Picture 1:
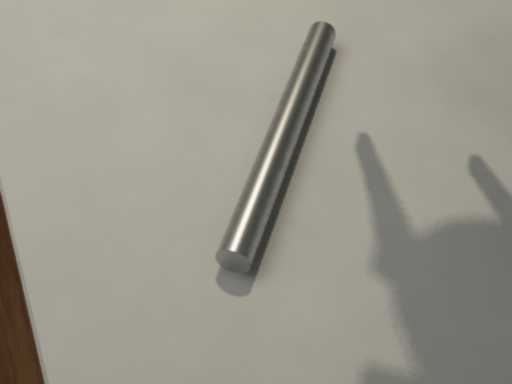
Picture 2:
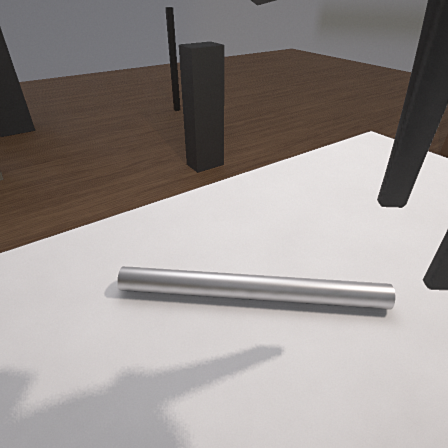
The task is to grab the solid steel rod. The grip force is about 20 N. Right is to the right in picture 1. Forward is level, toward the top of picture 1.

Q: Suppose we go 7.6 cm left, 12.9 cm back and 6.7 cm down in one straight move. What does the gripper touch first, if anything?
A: Nothing
